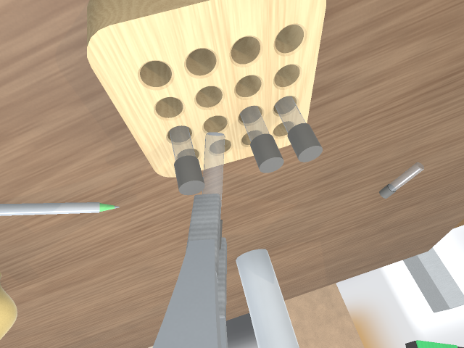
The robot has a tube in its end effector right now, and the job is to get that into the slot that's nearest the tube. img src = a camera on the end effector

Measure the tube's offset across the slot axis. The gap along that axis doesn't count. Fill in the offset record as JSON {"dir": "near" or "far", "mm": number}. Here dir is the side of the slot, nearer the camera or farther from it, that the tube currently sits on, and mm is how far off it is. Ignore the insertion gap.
{"dir": "far", "mm": 1.1}
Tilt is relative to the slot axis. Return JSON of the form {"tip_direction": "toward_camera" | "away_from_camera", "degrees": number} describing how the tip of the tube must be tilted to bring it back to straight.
{"tip_direction": "away_from_camera", "degrees": 28}
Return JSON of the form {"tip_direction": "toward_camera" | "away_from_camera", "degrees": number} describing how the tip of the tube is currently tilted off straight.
{"tip_direction": "toward_camera", "degrees": 28}
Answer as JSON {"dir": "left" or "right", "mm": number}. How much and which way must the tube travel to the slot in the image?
{"dir": "right", "mm": 1.3}
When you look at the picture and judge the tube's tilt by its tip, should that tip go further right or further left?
The tip should go further left.
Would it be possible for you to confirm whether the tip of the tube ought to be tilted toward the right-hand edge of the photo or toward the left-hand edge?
It ought to be tilted toward the left-hand edge.
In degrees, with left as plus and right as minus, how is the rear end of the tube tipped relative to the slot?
+20°
